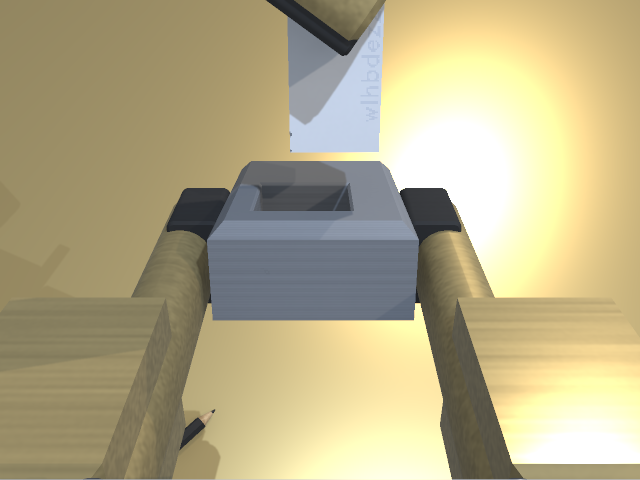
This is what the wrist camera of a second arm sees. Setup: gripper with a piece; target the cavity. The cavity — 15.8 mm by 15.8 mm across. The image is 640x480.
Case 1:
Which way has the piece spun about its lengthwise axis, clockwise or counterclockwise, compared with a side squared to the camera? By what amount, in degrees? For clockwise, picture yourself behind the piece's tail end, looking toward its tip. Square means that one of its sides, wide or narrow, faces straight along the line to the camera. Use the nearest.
1 deg counterclockwise
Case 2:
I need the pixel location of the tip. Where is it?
(333, 142)
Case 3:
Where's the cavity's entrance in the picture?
(303, 195)
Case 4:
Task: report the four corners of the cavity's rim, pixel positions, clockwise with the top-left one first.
(261, 183), (347, 183), (351, 209), (252, 209)
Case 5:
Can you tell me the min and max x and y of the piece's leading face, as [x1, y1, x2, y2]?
[290, 133, 379, 152]
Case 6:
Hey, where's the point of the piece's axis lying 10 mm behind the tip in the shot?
(334, 81)
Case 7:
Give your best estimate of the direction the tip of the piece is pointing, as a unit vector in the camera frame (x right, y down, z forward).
[0.00, 0.93, 0.38]
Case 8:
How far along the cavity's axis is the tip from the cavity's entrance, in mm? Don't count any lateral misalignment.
9.2 mm
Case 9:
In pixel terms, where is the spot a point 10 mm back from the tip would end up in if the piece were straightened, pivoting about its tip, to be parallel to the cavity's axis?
(334, 81)
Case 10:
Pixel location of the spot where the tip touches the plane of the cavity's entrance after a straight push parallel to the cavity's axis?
(333, 194)
